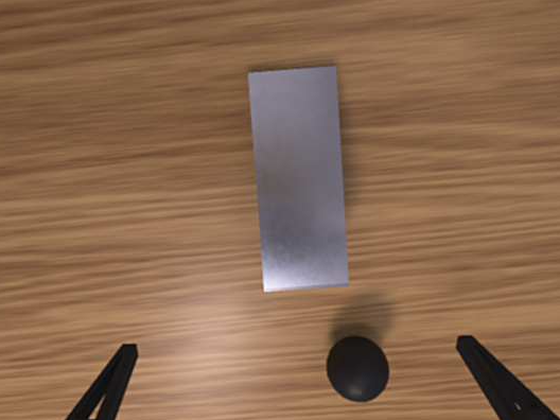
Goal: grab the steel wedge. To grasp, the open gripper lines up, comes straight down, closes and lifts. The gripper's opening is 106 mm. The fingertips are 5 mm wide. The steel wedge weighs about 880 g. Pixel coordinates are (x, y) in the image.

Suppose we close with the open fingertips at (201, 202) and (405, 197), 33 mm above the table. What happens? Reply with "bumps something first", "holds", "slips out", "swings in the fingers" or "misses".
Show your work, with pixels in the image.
Way in: clear.
Between the pads: nothing. They close 8 mm short of it.
Answer: misses
